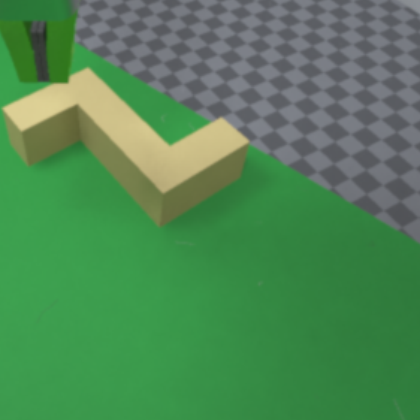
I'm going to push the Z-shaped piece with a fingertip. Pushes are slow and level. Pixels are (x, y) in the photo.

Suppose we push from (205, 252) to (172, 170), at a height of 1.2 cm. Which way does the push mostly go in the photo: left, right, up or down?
up

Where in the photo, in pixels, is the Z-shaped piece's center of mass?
(121, 142)

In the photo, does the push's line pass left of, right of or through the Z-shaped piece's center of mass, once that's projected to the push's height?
Right of it

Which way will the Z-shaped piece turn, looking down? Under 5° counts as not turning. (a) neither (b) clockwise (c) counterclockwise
c
